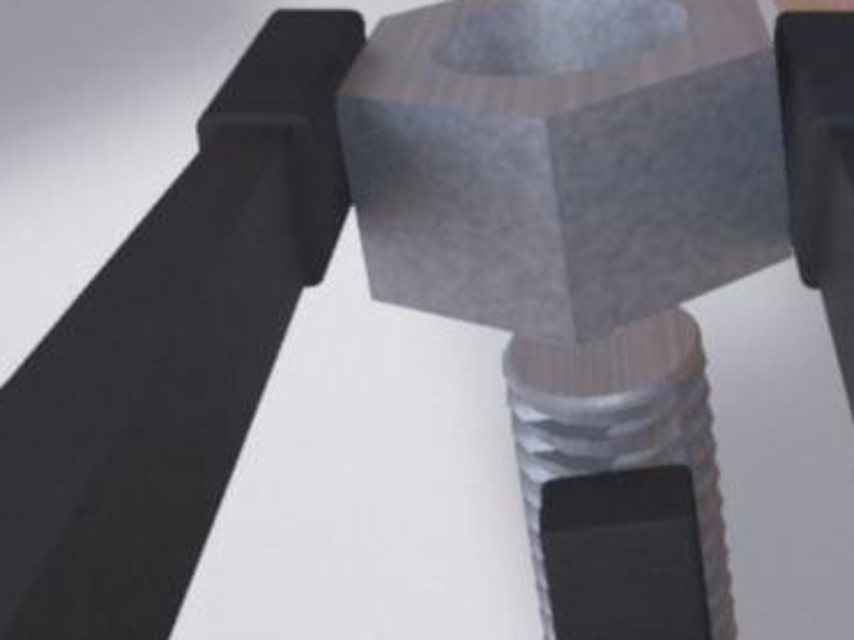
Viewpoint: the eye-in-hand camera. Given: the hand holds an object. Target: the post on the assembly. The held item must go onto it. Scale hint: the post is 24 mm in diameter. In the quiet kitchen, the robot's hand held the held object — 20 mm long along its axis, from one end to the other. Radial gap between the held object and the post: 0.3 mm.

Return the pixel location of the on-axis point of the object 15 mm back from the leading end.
(565, 83)
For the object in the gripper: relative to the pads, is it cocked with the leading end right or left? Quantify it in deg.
7° right
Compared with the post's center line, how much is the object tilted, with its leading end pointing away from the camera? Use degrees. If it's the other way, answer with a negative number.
0
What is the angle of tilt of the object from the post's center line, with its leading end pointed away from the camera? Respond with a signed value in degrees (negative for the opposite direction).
0
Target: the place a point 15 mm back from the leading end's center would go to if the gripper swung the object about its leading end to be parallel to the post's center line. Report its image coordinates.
(565, 83)
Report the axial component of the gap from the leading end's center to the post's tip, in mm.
22
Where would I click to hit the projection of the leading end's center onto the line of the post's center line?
(578, 167)
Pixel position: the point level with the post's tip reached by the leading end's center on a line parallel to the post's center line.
(609, 413)
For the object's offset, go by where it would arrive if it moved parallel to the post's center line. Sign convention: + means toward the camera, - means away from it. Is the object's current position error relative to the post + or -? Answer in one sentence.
The error is +.
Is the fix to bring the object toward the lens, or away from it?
Away from the lens, 14 mm.
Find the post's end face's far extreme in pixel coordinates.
(594, 292)
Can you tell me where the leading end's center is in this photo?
(584, 224)
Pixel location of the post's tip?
(601, 340)
